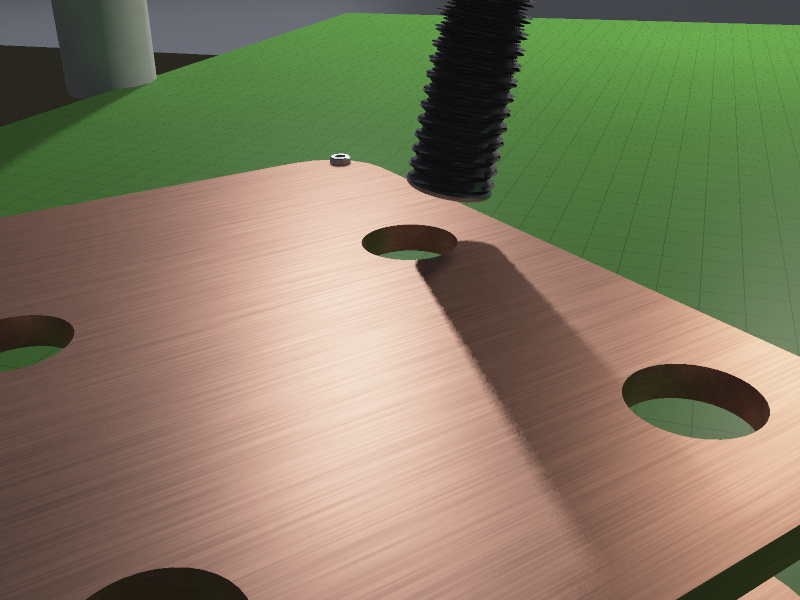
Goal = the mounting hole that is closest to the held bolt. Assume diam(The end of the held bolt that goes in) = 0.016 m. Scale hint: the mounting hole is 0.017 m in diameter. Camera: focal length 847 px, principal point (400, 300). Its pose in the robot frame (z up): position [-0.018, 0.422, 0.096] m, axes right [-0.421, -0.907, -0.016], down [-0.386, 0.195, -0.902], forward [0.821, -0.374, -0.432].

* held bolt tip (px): (448, 188)
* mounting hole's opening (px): (409, 241)
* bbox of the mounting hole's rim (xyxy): [362, 224, 457, 259]
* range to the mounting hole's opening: 15.0 cm
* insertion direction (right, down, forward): [0.02, 0.90, 0.43]
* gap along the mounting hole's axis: 8.3 mm
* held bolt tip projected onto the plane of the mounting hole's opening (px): (448, 232)
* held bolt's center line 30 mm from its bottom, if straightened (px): (450, 11)
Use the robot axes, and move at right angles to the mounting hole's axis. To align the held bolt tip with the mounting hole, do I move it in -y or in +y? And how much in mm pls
+y, 8.2 mm
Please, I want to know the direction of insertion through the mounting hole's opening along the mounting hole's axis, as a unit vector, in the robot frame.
[0.00, 0.00, -1.00]
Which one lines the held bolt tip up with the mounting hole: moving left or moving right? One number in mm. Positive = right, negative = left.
-6.9
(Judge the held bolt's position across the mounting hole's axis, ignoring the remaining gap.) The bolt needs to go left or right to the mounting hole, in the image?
Left
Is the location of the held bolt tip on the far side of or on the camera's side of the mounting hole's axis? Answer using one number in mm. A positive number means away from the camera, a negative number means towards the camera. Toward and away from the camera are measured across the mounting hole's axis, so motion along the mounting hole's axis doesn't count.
4.5
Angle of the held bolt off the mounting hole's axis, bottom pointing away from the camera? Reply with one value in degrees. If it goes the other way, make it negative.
-2
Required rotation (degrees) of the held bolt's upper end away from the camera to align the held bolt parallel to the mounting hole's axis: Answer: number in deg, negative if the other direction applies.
-2
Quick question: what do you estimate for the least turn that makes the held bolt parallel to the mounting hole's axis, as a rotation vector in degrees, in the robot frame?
[-11, 3, 0]
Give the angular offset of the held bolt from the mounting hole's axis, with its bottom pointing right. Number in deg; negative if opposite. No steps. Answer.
-11
